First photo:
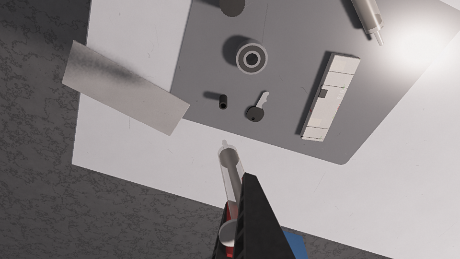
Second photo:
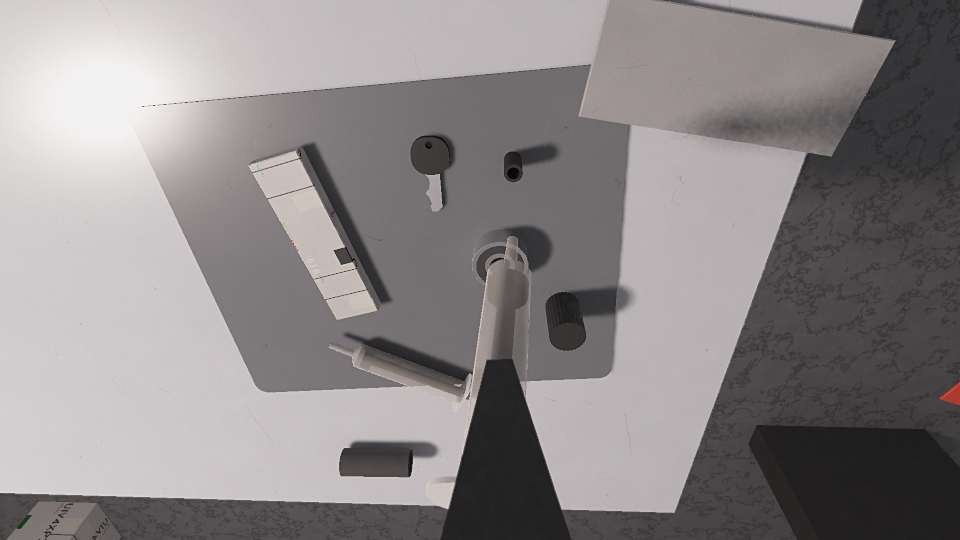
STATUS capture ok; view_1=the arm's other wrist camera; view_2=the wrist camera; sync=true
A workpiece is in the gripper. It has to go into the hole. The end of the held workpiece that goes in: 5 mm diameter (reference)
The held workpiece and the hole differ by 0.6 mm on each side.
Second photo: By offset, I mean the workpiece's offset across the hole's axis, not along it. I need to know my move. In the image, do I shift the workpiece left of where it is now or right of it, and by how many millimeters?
Right of it, 2 mm
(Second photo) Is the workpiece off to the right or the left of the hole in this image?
The left
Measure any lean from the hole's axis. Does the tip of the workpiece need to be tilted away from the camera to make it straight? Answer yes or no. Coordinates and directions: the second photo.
yes
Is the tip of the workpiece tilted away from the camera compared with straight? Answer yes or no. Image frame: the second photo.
no
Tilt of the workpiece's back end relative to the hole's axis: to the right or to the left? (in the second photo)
left
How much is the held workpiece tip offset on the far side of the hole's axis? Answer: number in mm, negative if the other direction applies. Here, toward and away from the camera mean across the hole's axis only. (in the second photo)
1
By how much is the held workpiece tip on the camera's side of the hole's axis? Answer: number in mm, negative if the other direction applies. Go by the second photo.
-1
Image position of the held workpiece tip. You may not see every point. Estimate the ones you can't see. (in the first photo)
(224, 141)
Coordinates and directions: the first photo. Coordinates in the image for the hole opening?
(223, 105)
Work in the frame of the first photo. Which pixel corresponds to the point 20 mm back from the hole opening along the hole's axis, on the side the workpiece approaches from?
(222, 115)
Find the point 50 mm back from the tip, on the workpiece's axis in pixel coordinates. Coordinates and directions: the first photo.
(234, 176)
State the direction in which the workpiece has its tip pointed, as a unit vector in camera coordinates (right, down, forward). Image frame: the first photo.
[-0.16, -0.43, 0.89]
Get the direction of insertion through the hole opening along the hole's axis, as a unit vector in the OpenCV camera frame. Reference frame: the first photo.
[0.00, -0.56, 0.83]
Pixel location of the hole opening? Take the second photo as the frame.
(513, 173)
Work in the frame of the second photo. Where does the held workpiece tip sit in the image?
(512, 240)
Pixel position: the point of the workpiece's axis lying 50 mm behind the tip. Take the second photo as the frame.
(502, 344)
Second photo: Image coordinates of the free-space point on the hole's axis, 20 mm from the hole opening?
(514, 189)
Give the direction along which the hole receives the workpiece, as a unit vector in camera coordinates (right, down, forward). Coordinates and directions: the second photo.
[0.03, -0.54, 0.84]
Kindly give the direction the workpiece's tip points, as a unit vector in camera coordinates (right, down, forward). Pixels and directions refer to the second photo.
[0.11, -0.69, 0.71]
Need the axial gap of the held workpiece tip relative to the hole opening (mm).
65 mm
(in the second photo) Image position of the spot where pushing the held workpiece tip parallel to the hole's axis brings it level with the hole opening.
(509, 175)
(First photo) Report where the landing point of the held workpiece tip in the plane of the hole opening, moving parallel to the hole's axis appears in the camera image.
(225, 105)
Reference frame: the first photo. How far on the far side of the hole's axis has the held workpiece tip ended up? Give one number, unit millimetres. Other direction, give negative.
0
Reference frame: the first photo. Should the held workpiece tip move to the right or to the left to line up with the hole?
left
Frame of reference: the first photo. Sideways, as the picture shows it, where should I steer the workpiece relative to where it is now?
Further left
